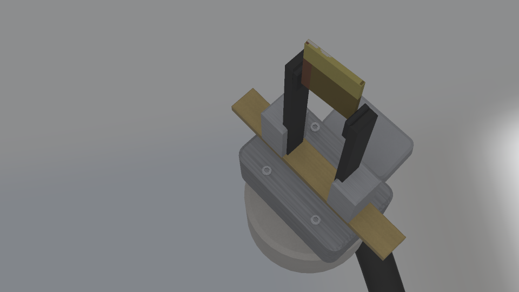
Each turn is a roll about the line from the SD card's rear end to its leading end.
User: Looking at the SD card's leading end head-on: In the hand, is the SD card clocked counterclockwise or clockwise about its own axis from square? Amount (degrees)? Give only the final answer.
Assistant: counterclockwise, 6°
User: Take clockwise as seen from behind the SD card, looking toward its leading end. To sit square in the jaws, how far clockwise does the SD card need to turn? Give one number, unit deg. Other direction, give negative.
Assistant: -6
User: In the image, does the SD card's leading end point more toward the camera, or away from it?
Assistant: toward
